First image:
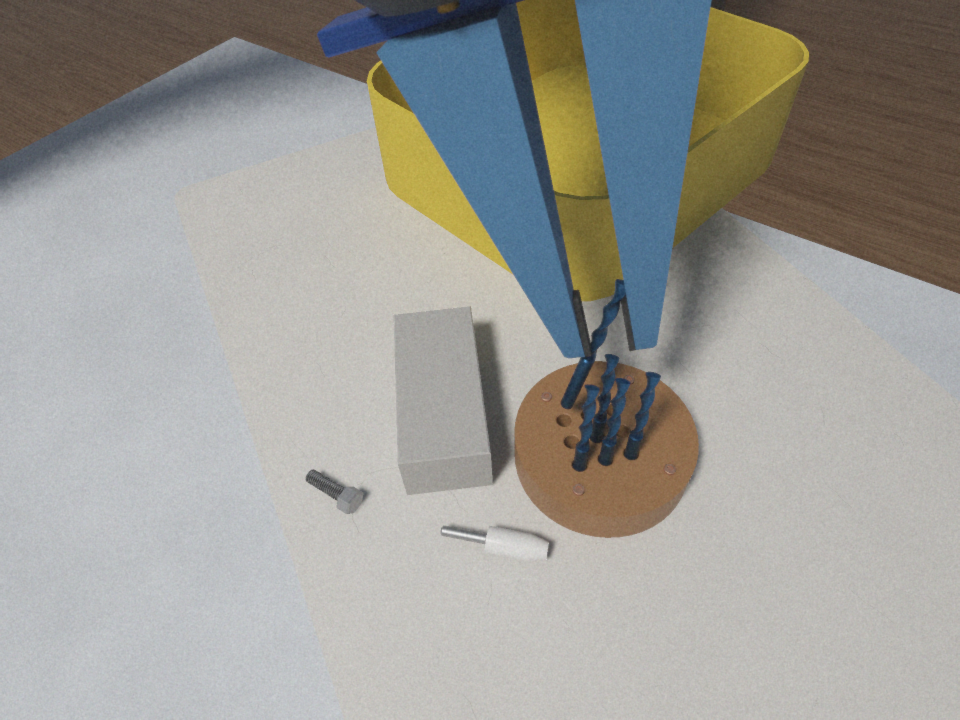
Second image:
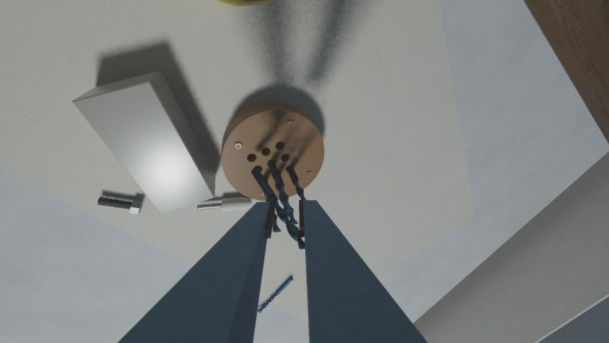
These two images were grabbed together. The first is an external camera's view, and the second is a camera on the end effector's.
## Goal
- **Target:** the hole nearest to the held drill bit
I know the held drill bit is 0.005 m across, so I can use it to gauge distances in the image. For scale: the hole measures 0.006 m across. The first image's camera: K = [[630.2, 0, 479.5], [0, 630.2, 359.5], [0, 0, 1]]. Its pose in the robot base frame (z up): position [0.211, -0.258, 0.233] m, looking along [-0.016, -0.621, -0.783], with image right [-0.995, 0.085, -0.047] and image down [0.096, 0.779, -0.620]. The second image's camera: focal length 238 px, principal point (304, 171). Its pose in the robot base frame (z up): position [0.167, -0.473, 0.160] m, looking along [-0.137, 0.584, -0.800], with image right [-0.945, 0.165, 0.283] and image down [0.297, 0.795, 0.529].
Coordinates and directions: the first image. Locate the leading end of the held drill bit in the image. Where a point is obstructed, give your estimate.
(566, 404)
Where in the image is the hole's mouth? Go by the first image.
(564, 419)
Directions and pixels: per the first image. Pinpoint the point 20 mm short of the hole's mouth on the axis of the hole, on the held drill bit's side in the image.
(567, 390)
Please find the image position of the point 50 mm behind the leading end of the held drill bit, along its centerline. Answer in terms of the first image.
(606, 318)
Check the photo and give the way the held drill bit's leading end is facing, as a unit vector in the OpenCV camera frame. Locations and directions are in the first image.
[-0.15, 0.61, 0.78]
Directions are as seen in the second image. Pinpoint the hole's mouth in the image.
(251, 157)
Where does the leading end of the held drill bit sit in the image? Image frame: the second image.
(254, 170)
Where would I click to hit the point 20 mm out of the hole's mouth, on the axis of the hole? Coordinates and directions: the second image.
(255, 173)
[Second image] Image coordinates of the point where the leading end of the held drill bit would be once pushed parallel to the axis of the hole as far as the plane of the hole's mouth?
(252, 160)
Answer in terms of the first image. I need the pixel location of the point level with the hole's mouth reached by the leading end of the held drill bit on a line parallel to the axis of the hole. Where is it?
(564, 423)
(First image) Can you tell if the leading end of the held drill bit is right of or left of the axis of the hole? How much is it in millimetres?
right, 0.3 mm
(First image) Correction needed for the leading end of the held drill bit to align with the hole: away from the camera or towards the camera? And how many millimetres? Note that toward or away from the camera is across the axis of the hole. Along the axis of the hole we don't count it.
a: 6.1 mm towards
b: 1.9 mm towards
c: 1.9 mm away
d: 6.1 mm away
c
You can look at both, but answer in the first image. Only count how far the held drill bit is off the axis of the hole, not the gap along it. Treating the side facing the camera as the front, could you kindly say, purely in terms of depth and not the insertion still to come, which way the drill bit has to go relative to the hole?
Toward the back
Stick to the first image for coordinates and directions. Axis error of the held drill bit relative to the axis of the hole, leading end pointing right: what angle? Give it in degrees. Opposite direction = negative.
-11
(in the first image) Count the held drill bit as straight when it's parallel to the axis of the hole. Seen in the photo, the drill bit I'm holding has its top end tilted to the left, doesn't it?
No
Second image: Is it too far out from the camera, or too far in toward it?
Too far out from the camera, 1.9 mm.
